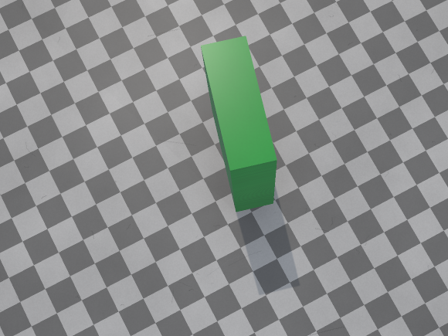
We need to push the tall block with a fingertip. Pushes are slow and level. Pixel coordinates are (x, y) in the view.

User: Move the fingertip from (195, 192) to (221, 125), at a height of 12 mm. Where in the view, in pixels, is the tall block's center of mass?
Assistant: (240, 132)

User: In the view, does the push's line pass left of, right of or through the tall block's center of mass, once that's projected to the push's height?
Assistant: Left of it

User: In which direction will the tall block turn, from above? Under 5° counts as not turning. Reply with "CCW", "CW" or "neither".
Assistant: CW
